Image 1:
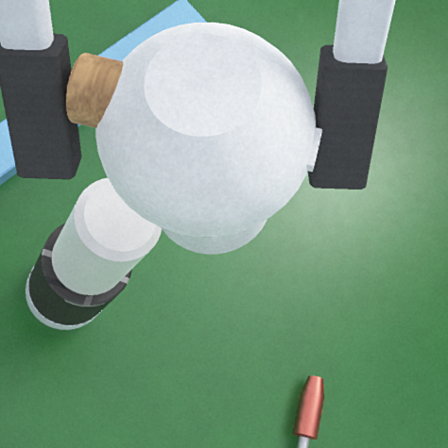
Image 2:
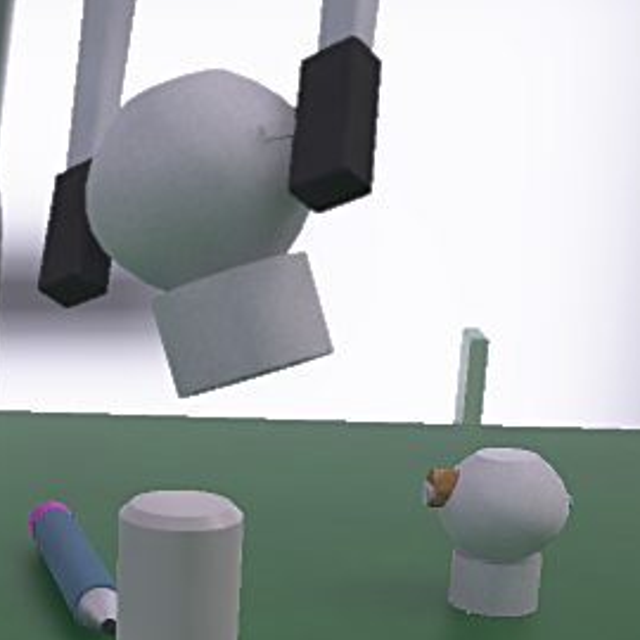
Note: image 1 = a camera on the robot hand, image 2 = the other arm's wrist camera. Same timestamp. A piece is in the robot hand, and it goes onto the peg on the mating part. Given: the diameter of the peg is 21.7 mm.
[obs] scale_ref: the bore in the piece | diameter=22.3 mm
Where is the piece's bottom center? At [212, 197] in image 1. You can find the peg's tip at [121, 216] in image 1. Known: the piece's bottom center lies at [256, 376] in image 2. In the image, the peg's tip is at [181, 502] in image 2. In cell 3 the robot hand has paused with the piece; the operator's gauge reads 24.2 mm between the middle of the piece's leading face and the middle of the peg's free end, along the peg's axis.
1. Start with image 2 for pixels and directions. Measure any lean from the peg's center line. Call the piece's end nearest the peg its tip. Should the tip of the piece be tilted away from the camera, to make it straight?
Yes
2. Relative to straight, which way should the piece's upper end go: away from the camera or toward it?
Its upper end should go toward the camera.
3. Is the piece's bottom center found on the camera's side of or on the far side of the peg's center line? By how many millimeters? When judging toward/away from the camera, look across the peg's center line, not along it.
Camera's side, 9.2 mm
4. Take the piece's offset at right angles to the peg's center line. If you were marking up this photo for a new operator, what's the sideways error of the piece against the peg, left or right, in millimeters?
Right, 11.5 mm
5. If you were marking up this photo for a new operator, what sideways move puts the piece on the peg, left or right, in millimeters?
Left, 11.5 mm
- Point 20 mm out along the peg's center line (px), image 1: [142, 187]
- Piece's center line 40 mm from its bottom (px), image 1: [205, 109]
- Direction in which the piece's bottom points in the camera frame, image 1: [-0.02, 0.32, 0.95]
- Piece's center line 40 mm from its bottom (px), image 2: [188, 138]
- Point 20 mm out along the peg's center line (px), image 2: [185, 390]
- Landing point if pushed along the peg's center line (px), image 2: [248, 519]
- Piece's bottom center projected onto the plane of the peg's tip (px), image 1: [179, 229]
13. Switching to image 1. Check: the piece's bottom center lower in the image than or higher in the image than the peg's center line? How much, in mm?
Lower, 1.6 mm
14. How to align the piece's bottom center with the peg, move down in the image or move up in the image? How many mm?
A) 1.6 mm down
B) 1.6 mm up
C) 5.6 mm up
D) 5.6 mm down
B
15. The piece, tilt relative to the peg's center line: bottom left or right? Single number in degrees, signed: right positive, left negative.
22
